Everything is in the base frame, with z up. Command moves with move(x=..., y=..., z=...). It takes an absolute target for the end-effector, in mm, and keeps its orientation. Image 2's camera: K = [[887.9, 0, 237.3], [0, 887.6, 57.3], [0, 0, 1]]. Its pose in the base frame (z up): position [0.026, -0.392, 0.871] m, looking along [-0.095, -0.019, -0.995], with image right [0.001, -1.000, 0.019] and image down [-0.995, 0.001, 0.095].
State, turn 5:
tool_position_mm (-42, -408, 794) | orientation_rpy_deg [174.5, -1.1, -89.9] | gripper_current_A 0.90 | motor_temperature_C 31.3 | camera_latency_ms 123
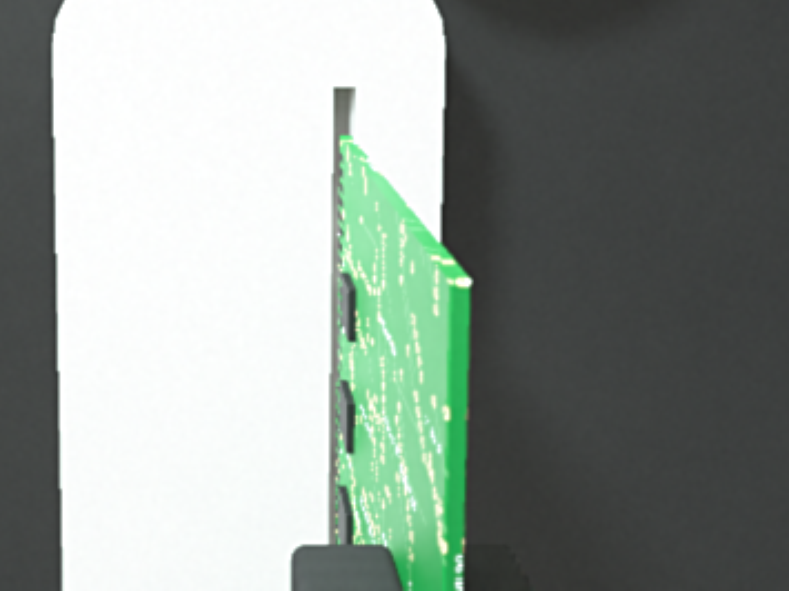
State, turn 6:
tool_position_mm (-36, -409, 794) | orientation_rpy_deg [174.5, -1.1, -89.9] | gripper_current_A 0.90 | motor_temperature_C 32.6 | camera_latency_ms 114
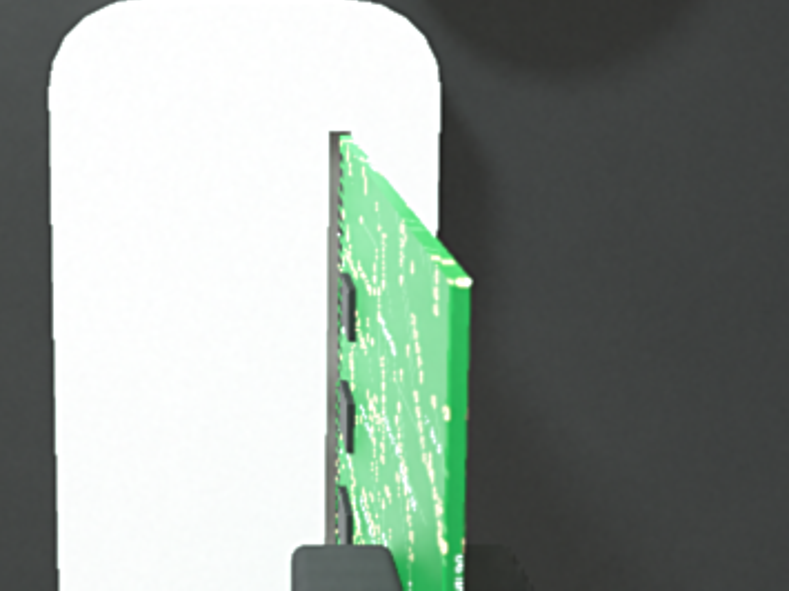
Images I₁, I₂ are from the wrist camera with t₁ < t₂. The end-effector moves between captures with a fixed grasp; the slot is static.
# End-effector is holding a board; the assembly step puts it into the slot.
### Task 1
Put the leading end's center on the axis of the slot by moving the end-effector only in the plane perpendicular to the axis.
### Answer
move(x=-36, y=-409, z=794)

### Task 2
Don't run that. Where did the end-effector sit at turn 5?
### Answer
(-42, -408, 794)
